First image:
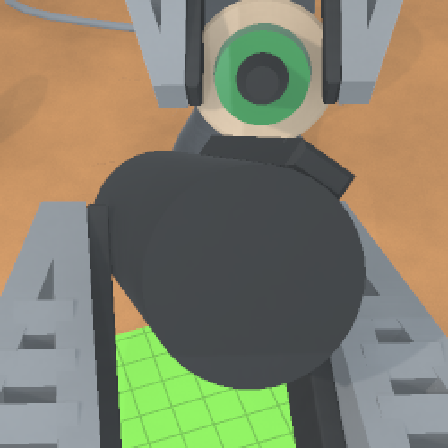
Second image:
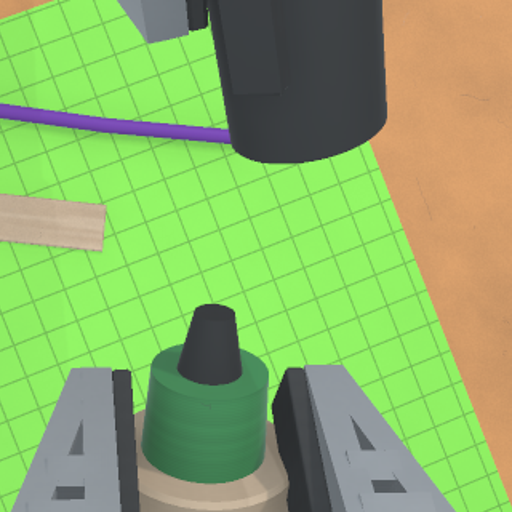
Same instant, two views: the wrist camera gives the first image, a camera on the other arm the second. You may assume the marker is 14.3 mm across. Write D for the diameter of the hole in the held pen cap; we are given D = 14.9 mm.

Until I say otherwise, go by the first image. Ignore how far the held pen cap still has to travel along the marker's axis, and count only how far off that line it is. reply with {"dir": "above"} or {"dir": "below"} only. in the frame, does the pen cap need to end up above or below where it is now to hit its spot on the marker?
{"dir": "above"}
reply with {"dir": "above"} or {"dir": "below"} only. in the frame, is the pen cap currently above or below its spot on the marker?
{"dir": "below"}
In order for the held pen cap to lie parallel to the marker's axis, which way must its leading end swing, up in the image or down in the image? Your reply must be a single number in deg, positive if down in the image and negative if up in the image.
-8
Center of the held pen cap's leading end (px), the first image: [162, 222]
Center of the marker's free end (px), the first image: [261, 83]
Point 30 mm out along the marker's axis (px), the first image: [261, 110]
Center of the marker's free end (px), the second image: [214, 312]
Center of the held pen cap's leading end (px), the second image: [307, 129]
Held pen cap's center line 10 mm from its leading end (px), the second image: [297, 39]
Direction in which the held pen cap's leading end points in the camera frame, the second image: [0.24, 0.76, 0.60]
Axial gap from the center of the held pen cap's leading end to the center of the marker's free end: 15.6 mm
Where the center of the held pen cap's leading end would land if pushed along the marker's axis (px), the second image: [289, 259]
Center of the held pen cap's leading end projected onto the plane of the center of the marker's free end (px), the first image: [174, 195]
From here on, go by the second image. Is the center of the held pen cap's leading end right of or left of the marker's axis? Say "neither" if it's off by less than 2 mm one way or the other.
Right
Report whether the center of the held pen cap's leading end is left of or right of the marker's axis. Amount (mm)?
Right, 7.7 mm
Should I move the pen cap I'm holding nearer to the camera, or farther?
I should move it nearer.
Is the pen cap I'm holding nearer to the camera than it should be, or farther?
It's farther than it should be.
